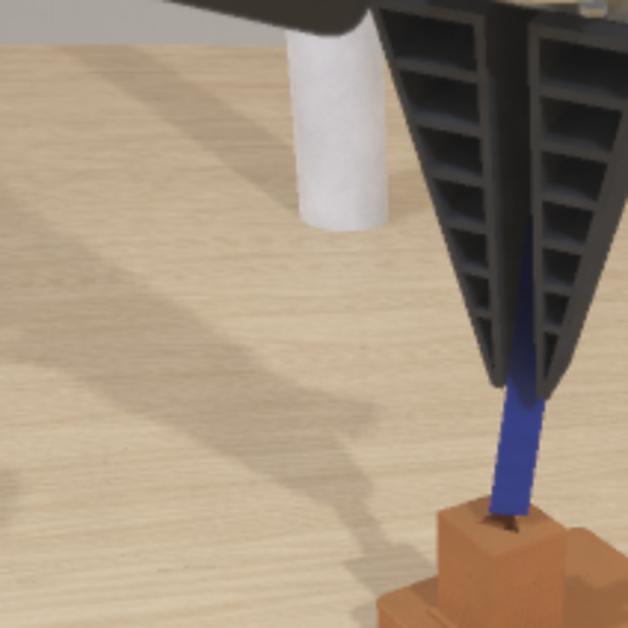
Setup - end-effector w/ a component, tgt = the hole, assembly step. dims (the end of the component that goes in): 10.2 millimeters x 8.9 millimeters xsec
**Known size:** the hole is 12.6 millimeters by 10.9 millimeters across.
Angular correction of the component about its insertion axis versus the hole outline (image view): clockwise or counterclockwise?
clockwise

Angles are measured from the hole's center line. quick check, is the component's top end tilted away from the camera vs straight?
yes

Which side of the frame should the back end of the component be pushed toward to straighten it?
Left

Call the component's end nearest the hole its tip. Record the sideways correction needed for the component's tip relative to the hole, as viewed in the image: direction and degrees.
Right, 6°

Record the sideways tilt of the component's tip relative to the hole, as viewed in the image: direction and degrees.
Left, 6°
